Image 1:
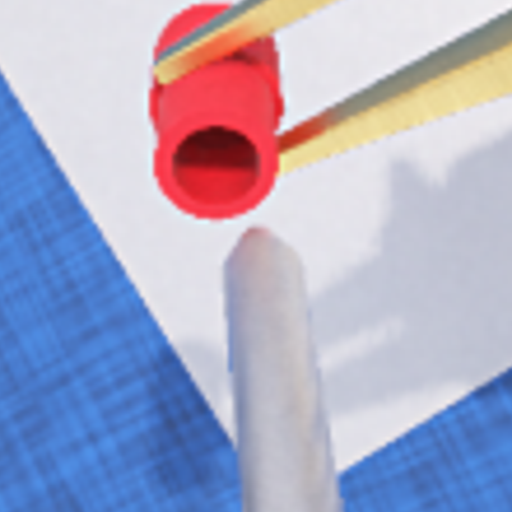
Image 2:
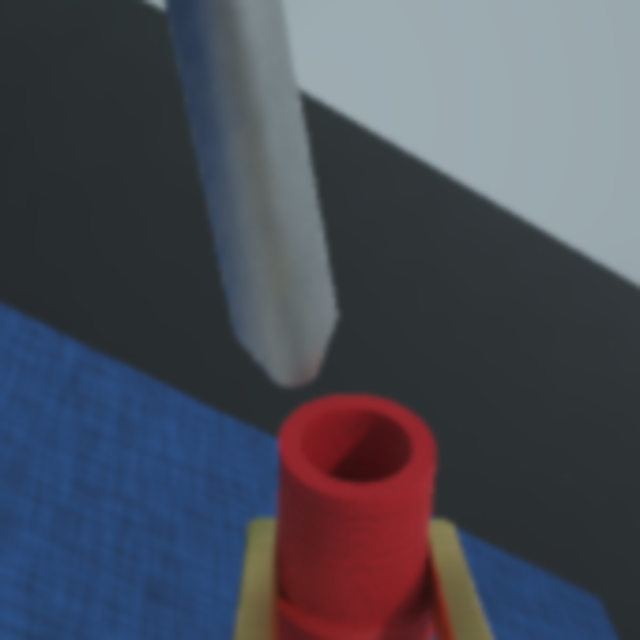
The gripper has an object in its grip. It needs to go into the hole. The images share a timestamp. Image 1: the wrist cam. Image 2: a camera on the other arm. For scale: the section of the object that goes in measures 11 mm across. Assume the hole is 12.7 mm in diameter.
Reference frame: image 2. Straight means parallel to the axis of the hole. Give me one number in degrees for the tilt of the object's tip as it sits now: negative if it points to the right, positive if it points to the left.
-10.6°

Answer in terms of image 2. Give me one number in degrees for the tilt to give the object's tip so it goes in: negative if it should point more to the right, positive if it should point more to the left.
+10.6°

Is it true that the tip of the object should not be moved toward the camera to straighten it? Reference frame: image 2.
Yes

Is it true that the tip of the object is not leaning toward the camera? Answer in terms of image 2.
No

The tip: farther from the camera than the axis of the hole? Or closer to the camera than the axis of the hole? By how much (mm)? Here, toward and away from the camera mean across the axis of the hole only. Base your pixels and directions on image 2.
Closer, 2.8 mm

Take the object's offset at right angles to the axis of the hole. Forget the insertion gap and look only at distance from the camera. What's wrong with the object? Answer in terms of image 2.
Too close to the camera.
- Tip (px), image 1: (258, 238)
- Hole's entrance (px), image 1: (216, 166)
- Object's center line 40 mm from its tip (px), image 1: (287, 475)
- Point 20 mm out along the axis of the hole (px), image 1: (216, 240)
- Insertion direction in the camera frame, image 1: [-0.01, -0.46, 0.89]
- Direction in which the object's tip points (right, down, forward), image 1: [-0.07, -0.61, 0.79]
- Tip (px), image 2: (295, 373)
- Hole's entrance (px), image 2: (356, 443)
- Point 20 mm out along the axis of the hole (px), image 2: (364, 293)
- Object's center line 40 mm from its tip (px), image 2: (227, 19)
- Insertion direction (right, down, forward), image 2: [-0.01, 0.92, 0.40]
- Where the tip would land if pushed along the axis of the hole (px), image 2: (293, 456)
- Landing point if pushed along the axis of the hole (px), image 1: (255, 197)

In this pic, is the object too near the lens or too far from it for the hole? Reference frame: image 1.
Too far

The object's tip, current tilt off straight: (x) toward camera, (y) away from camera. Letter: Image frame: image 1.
x

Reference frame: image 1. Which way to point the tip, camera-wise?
Away from the camera.
